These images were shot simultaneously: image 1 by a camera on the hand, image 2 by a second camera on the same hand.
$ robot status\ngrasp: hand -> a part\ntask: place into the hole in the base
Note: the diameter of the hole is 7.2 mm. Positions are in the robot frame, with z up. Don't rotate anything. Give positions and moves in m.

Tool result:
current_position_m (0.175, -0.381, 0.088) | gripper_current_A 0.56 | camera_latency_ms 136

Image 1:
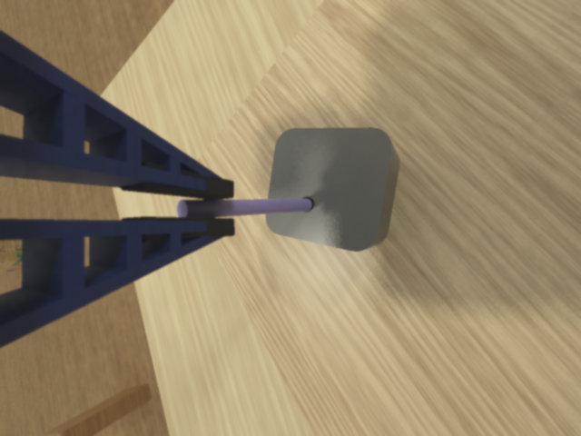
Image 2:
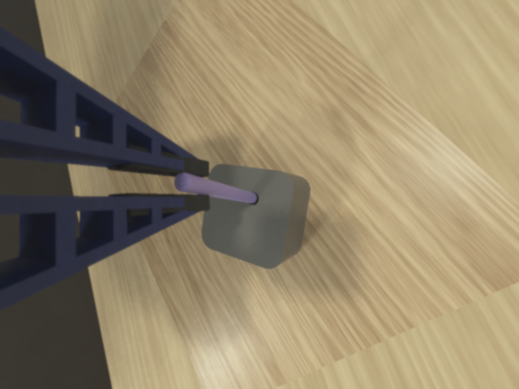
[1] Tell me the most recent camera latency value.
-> 136 ms
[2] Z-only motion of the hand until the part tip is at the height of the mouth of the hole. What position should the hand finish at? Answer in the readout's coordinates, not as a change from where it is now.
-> (0.175, -0.381, 0.087)
